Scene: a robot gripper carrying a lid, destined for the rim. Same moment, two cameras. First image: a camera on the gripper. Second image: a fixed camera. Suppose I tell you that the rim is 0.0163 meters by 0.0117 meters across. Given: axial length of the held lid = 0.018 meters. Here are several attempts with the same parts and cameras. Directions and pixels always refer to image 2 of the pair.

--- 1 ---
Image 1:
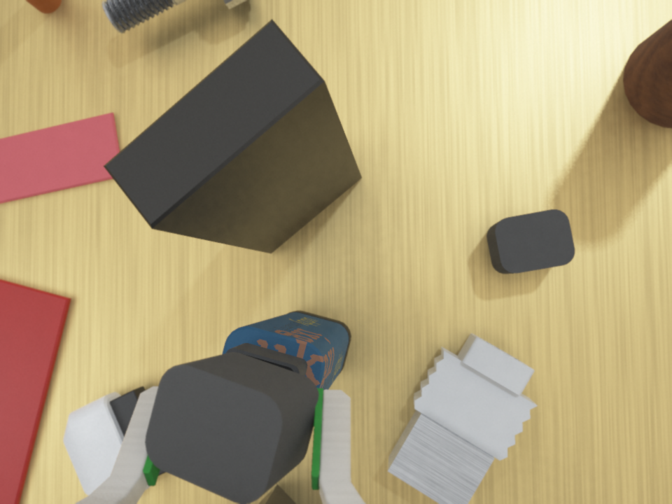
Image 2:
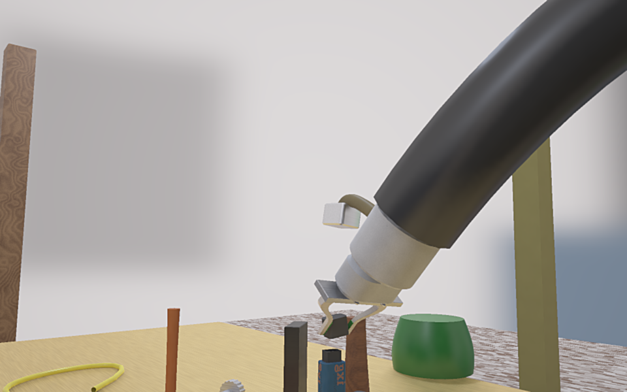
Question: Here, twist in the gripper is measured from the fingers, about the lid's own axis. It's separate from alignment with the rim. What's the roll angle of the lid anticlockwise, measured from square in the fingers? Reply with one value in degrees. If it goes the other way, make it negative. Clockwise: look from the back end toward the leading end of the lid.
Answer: -15
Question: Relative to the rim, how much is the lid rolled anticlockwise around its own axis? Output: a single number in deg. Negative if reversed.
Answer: -1
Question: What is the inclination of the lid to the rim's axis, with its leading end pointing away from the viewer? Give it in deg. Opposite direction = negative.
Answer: 6
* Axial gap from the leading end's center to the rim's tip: 13.5 mm

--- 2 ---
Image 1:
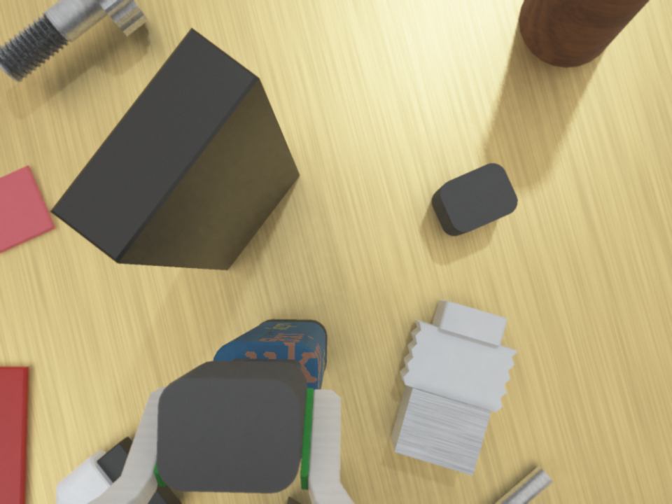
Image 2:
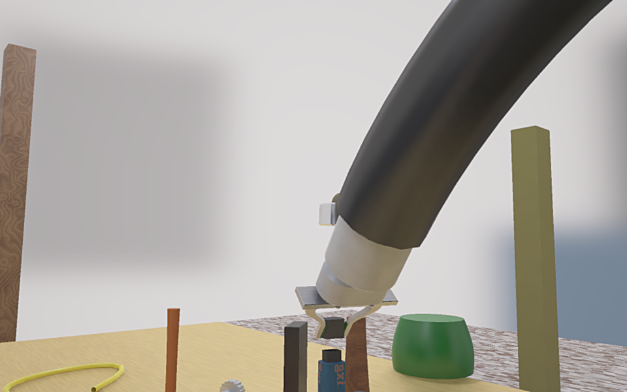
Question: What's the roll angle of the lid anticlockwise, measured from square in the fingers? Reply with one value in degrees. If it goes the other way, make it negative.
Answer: 0
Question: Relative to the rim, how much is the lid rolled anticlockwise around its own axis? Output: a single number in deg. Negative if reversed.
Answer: 0
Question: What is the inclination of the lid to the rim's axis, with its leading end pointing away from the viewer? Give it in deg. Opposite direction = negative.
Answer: 0
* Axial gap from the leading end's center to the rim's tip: 11.8 mm

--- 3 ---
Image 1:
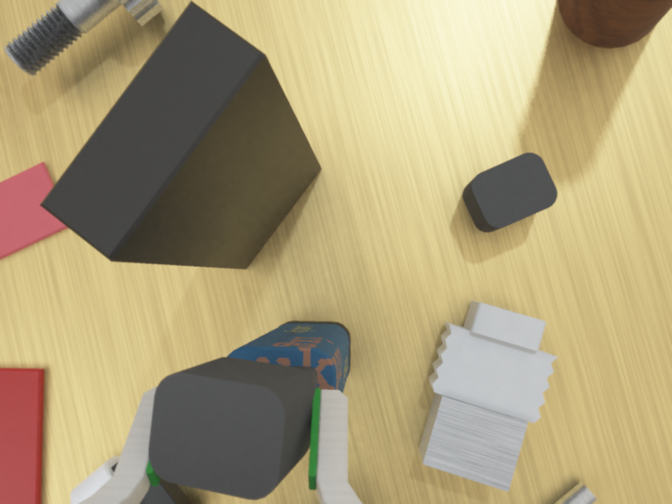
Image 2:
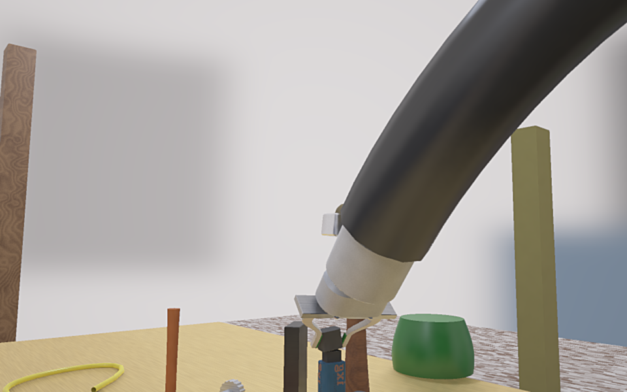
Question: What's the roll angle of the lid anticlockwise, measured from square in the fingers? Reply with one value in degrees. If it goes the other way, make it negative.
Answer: -5
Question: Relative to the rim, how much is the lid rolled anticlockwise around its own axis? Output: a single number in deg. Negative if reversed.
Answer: -5
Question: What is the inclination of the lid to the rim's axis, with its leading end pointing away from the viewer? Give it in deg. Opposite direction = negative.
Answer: 4
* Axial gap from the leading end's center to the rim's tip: 1.9 mm

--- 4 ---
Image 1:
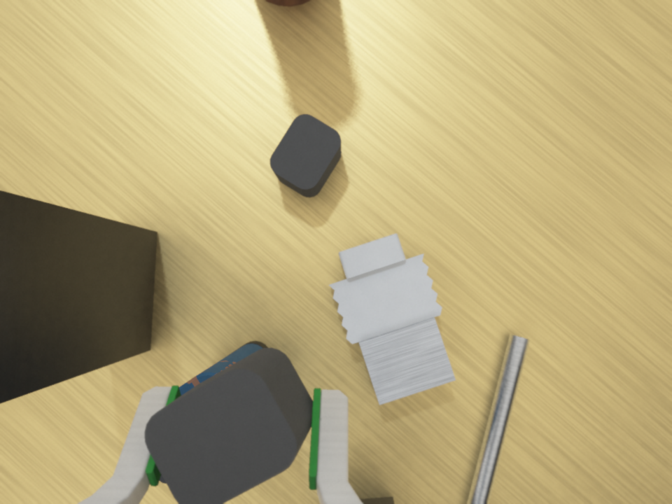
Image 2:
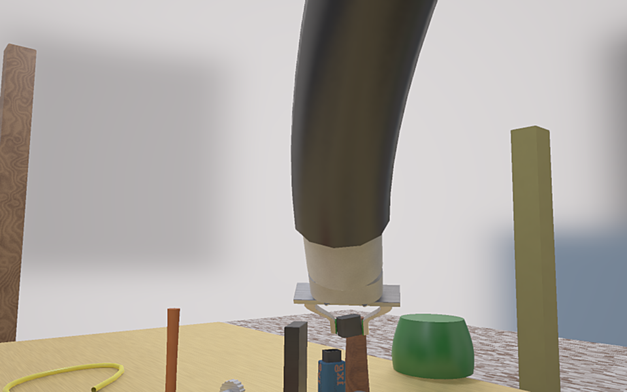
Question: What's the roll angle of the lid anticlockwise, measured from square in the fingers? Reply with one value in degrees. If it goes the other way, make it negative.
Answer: 31
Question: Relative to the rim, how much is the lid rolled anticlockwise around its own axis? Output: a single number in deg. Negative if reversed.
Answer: -4
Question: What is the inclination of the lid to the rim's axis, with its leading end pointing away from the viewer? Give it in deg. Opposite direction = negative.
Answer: 3
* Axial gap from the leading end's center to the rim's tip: 13.0 mm
